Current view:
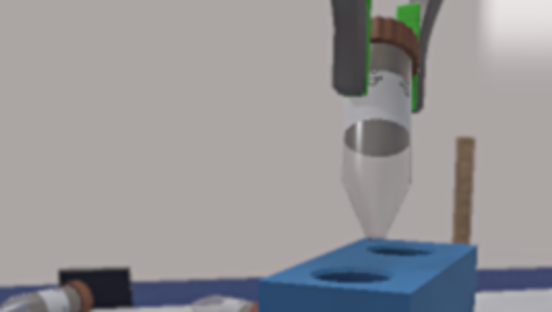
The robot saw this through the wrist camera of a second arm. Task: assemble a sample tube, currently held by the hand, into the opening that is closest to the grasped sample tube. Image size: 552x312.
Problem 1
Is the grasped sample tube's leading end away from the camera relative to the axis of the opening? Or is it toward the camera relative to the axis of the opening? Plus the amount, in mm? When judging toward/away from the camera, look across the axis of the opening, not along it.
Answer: Can't tell exactly from this view: somewhere between 3.0 mm away and 16.0 mm away. I'd look again from closer, or from another side.

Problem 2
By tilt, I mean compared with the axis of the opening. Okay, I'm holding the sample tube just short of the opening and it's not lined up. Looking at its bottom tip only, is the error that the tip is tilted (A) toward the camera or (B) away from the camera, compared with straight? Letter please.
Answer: A

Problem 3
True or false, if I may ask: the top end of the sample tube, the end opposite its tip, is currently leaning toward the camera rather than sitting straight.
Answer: False

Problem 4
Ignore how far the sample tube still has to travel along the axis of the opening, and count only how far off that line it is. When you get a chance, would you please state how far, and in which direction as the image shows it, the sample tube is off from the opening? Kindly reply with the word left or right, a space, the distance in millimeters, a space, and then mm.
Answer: right 6.4 mm

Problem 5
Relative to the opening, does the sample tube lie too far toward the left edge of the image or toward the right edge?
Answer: It lies too far toward the right edge.

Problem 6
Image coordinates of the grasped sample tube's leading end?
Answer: [375, 238]

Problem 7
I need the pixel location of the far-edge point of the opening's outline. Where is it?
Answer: [353, 267]

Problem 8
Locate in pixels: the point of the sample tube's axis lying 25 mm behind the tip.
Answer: [377, 162]

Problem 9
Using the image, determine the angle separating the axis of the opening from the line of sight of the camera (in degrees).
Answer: 79

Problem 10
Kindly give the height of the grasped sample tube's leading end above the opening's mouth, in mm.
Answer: 9.3

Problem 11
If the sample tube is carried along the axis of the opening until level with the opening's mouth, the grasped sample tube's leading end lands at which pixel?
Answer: [375, 270]
